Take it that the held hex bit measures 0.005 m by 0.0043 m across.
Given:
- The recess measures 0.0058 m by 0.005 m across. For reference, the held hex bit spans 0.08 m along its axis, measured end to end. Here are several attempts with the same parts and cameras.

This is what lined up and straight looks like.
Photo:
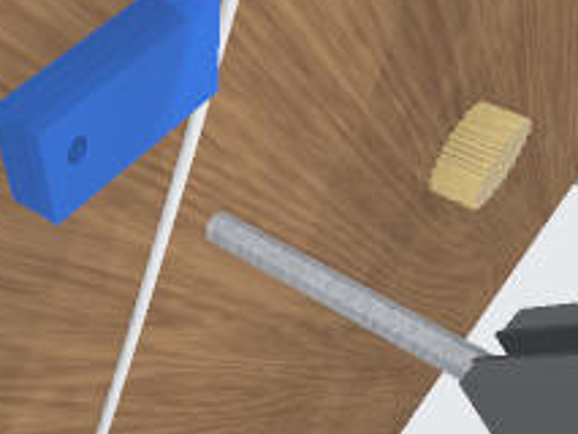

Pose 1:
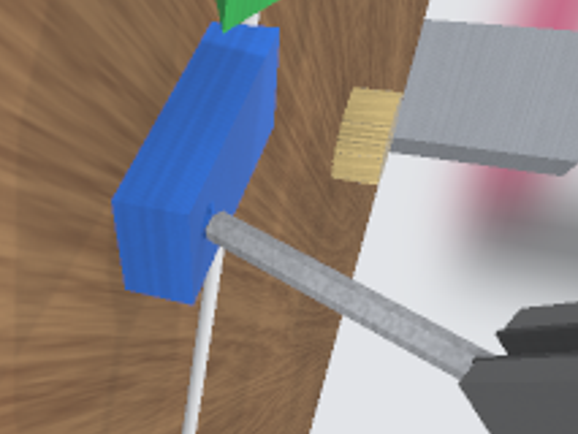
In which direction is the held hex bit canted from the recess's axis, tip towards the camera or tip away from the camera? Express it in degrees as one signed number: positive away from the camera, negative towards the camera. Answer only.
+13

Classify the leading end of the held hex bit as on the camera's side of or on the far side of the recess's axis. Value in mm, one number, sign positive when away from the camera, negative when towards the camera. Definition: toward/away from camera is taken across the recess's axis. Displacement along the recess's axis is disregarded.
-1

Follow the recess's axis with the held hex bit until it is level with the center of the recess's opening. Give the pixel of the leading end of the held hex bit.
(205, 222)

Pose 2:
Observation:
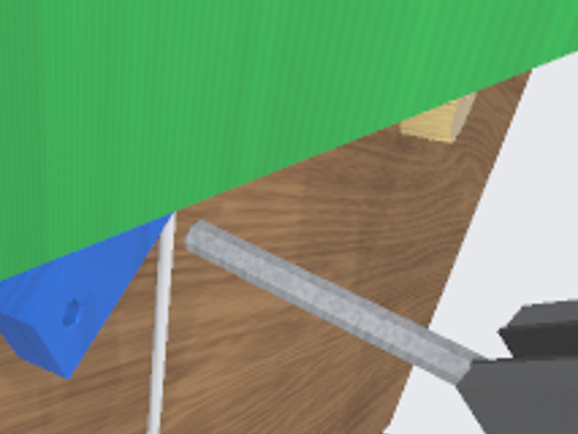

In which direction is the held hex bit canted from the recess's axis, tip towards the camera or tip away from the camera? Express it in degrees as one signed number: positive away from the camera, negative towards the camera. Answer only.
-3

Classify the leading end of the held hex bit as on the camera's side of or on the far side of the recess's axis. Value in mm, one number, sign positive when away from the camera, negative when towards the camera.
-11

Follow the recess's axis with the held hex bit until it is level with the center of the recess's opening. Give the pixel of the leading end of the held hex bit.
(80, 199)

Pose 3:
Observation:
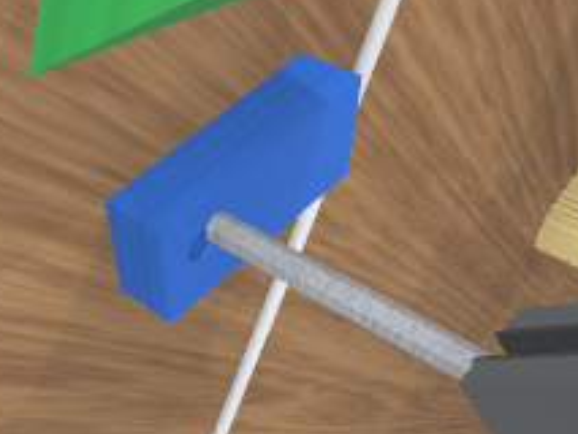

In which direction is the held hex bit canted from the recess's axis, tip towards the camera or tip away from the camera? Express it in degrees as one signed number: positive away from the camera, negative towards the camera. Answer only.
-4

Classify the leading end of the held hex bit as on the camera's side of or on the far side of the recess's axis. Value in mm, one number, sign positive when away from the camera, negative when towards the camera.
-1

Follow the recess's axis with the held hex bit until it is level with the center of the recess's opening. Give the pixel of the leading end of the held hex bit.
(211, 223)

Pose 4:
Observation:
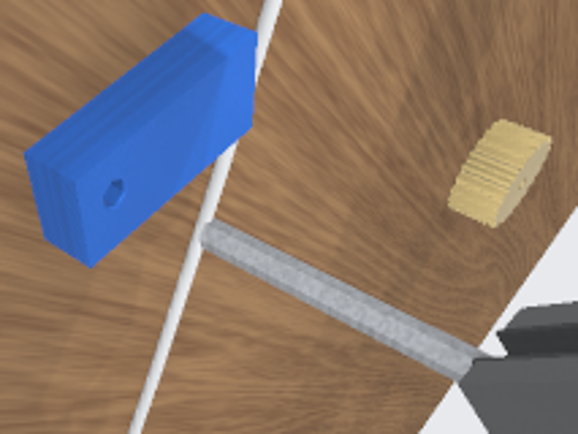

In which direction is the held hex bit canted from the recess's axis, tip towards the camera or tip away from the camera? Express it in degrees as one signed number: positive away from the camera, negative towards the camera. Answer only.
-1

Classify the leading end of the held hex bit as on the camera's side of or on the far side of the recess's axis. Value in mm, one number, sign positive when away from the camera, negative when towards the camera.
-2

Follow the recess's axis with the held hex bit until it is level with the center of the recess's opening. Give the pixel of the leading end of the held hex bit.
(115, 182)

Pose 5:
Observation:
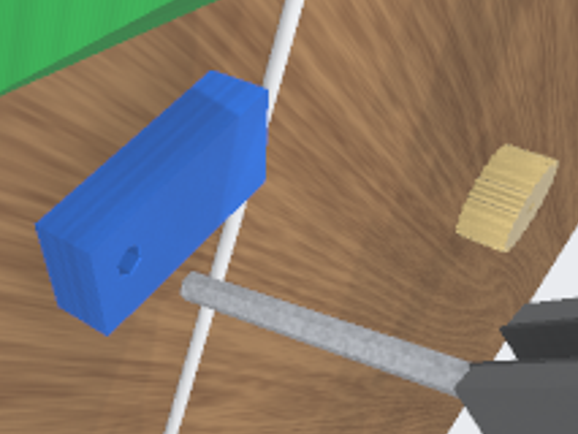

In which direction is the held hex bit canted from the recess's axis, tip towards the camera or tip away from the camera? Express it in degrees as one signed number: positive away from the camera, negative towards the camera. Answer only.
+2

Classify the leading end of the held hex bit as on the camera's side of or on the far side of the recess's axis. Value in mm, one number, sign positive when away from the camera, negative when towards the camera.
+2

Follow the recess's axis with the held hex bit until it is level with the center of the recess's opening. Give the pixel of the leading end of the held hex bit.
(139, 259)

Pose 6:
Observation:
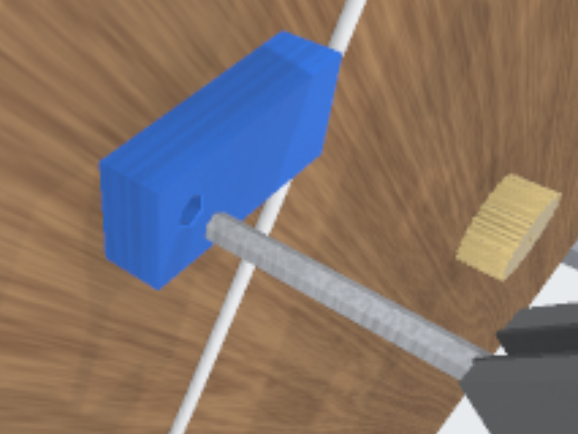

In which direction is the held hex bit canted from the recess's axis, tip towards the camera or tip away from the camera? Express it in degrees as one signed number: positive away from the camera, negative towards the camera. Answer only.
0

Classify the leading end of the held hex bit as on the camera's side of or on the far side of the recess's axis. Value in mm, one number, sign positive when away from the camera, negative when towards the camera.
0

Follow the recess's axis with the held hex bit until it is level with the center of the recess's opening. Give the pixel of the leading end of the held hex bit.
(191, 212)

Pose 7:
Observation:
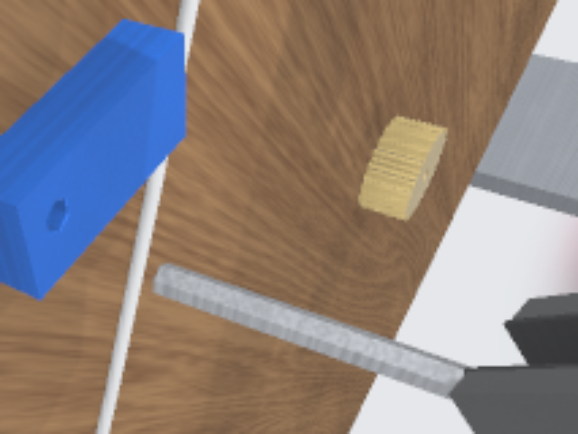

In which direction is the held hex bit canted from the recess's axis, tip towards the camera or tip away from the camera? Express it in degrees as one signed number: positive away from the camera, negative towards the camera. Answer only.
-7

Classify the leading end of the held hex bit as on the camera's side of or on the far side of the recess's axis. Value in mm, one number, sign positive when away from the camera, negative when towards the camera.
0

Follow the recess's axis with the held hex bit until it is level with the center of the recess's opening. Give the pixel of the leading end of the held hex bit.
(52, 233)
